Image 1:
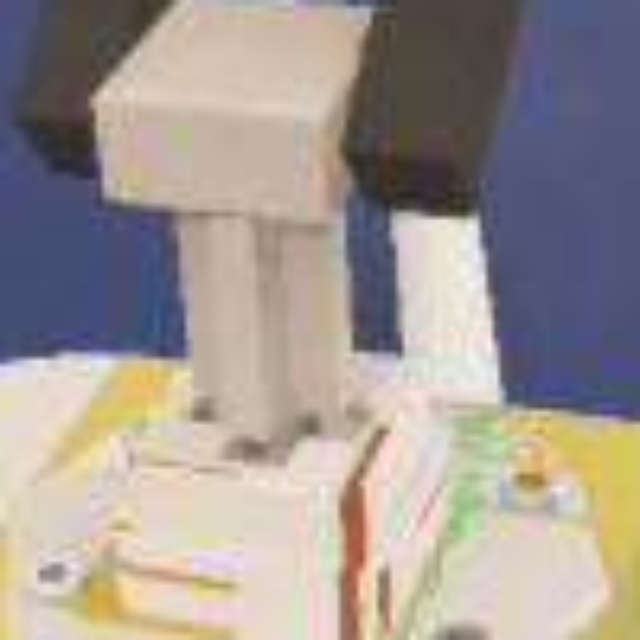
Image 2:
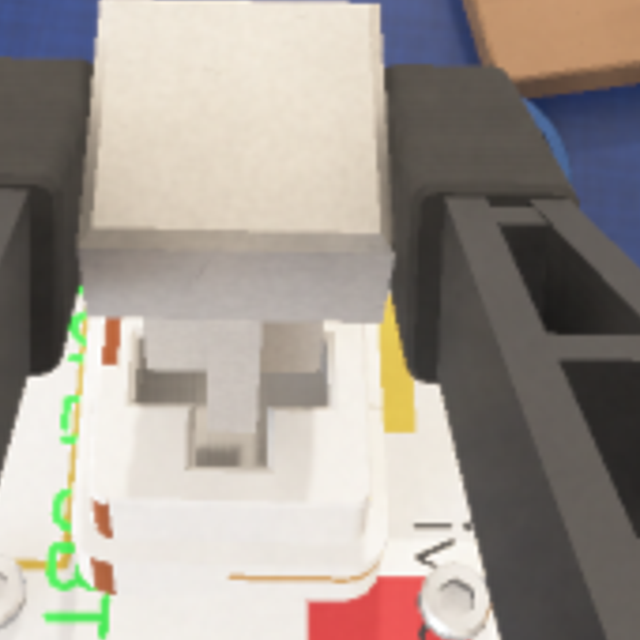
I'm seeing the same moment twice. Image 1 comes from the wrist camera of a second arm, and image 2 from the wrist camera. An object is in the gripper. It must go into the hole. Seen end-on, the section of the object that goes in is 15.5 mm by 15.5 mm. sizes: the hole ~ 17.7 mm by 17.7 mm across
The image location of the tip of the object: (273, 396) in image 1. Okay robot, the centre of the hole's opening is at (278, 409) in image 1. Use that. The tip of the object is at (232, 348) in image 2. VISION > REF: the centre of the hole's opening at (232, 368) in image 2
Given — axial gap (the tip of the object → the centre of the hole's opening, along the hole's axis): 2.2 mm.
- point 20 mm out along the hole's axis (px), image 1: (264, 237)
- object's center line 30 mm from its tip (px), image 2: (236, 171)
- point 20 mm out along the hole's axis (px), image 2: (234, 258)
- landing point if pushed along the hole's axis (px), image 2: (232, 359)
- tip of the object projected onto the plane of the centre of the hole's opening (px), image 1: (274, 414)
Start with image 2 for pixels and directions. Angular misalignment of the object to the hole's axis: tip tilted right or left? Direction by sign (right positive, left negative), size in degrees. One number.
-0.1
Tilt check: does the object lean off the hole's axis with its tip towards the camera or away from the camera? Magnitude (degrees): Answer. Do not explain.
away, 0.4°
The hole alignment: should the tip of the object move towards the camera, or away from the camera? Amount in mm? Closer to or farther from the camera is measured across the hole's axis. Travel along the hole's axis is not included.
towards, 1 mm
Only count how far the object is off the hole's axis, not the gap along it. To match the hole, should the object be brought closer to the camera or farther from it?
Closer
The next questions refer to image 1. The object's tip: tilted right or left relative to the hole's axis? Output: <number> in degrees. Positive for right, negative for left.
-0.1
